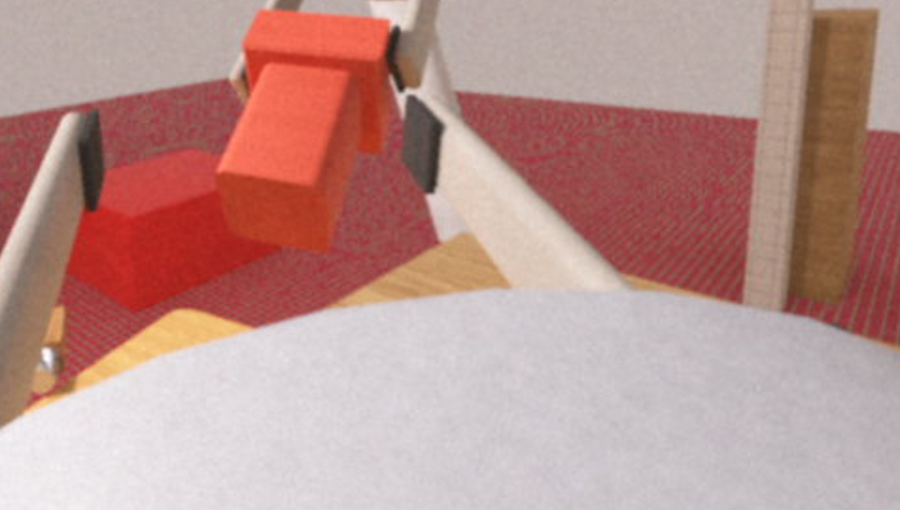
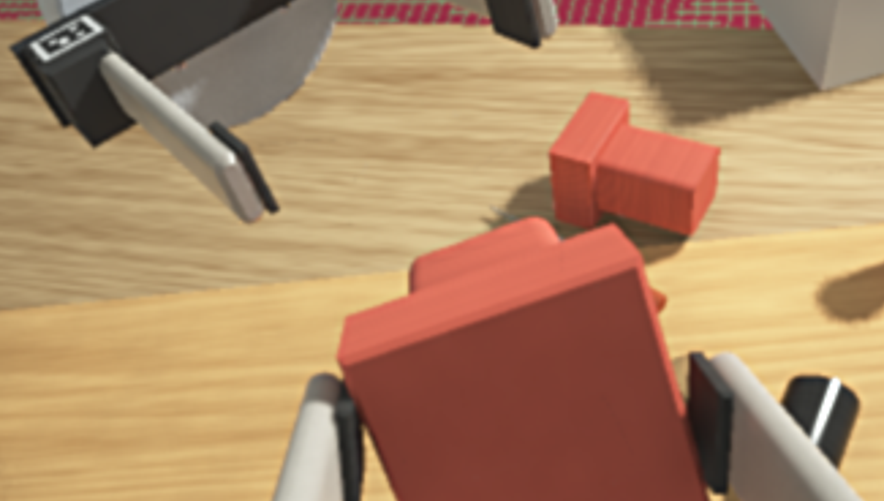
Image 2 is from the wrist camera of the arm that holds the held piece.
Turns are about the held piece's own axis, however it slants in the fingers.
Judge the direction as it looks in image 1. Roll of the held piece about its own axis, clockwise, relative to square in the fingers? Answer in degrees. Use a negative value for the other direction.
17

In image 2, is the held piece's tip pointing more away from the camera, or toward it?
Away

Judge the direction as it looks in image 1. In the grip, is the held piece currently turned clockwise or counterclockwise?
Clockwise

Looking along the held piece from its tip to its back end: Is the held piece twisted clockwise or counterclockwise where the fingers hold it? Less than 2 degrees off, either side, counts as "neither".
Clockwise
